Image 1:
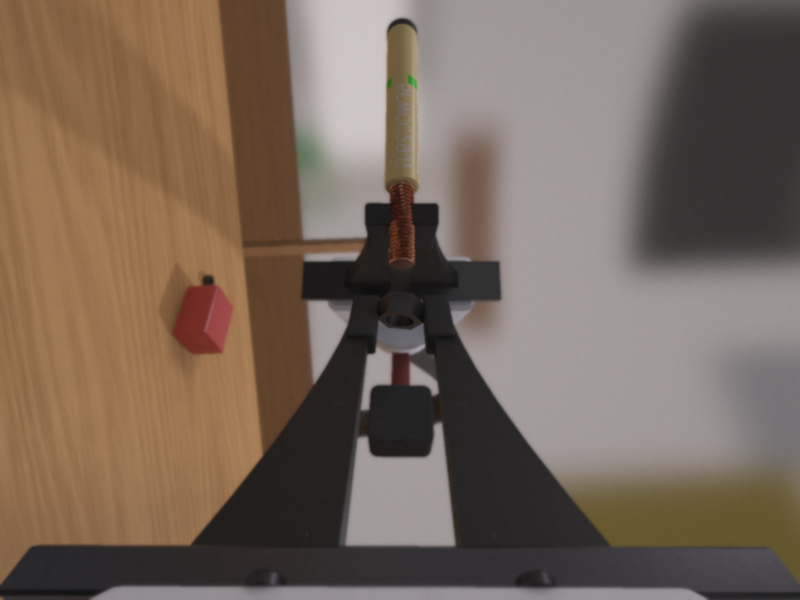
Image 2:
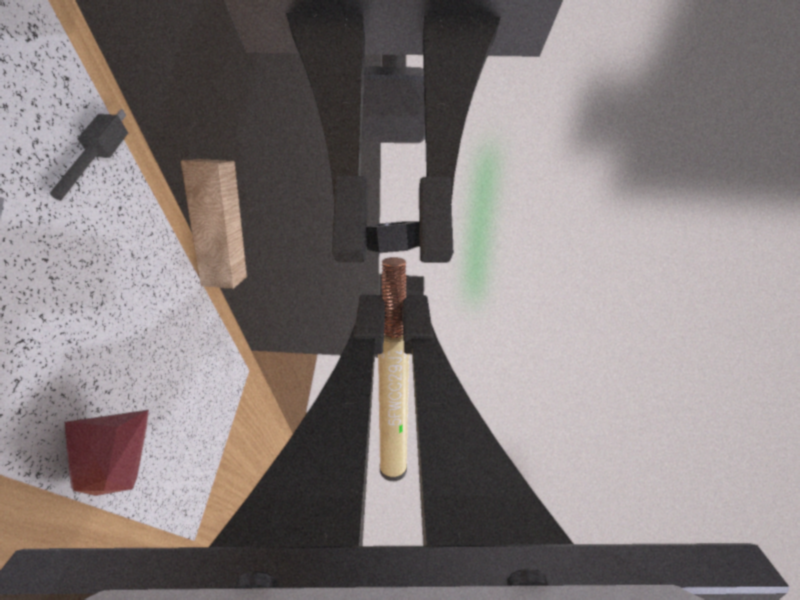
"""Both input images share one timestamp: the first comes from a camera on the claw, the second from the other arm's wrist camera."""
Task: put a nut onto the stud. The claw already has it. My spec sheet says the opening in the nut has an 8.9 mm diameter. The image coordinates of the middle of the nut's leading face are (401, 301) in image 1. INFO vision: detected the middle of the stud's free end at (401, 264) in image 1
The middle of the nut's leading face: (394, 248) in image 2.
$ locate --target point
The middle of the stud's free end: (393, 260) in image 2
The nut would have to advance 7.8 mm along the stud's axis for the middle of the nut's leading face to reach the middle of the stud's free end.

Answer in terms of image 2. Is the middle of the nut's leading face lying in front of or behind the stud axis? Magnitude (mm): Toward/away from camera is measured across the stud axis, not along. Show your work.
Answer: Image 2: leading end at (394, 248), stud at (393, 260)
Image 1: leading end at (401, 301), stud at (401, 264)
Let g be the gap along the axis, d the offset away from image 2's camera, and s the offset to the right in image 2
s ≈ 0.0 mm
In image 2 it looks 3.2 mm out along the axis: 0.94 g + 0.33 d = 3.2
In image 1 it looks 11.9 mm out along the axis: 0.92 g - 0.39 d = 11.9
Solving: g = 7.7 mm, d = -12.3 mm
=> In front, 12.3 mm
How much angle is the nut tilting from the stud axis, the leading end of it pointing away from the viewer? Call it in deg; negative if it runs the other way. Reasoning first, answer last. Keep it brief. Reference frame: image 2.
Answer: If it were straight, the nut would be seen about 72° from end-on
It's seen about 82° from end-on
Its tail end leans 82 - 72 = 10° away from the viewer, so its leading end points toward the viewer
=> -10
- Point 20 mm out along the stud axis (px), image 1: (401, 330)
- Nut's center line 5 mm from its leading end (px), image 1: (400, 315)
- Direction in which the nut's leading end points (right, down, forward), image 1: [0.10, -0.89, 0.45]
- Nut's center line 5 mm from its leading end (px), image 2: (392, 230)
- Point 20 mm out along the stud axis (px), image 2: (394, 195)
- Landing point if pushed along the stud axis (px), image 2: (394, 275)
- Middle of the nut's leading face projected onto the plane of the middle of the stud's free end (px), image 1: (401, 279)
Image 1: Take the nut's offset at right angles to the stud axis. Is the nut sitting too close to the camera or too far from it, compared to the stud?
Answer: Too far
